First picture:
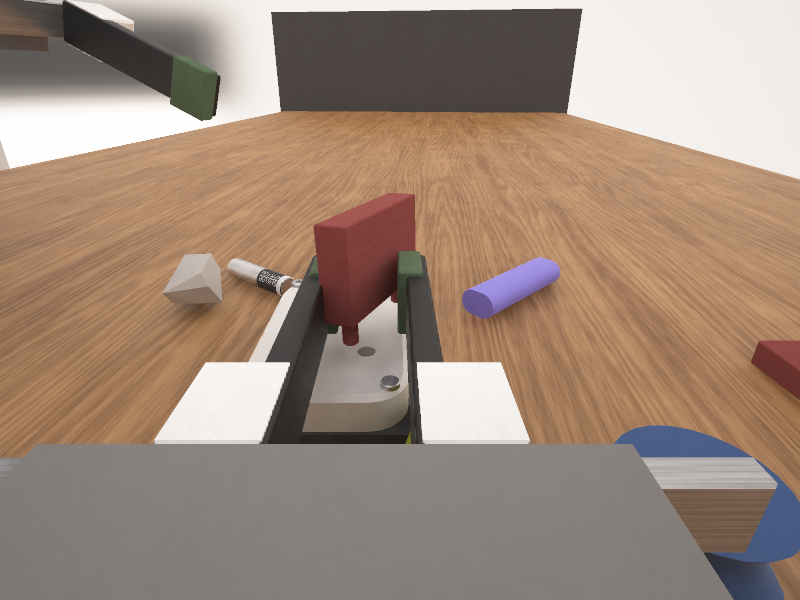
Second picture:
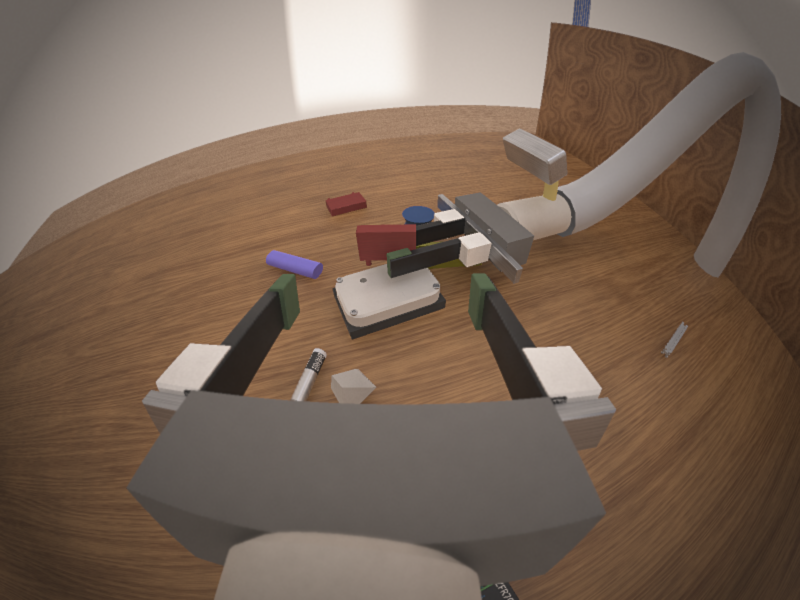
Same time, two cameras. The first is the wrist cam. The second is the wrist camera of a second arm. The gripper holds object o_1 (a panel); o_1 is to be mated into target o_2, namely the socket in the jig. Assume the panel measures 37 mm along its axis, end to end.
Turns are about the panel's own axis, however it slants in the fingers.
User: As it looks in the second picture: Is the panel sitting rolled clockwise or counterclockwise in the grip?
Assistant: clockwise

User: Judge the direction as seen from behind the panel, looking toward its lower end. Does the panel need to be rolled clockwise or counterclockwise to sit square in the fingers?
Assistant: counterclockwise

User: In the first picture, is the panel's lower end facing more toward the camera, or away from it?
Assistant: away
